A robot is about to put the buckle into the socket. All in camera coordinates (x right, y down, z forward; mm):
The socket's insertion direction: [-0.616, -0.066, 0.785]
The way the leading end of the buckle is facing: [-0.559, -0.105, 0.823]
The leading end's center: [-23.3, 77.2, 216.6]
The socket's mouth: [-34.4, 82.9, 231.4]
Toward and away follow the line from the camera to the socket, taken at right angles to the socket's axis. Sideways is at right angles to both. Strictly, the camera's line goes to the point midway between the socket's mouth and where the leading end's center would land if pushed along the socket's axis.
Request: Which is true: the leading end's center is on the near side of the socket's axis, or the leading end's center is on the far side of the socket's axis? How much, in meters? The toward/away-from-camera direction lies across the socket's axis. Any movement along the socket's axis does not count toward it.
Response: near side, 0.005 m
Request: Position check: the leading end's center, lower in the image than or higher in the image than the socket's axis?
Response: higher
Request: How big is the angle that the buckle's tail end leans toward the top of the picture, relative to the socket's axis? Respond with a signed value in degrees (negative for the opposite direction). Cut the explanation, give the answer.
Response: -4
